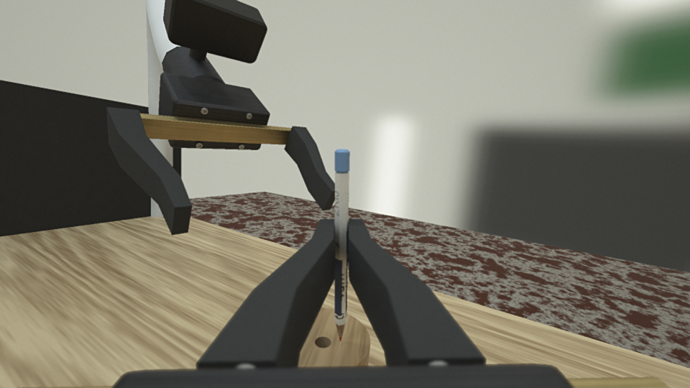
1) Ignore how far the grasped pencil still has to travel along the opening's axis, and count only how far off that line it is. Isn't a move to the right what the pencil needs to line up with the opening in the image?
No
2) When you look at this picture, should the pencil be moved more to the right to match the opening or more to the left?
left
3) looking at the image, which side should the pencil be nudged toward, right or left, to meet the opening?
left
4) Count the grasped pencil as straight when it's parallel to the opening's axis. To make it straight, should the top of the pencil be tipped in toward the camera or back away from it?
It should be tipped 7.5 degrees back away from the camera.
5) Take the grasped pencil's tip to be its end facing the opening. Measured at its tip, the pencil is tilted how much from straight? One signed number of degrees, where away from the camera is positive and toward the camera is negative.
+7.5°
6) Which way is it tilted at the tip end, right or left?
right
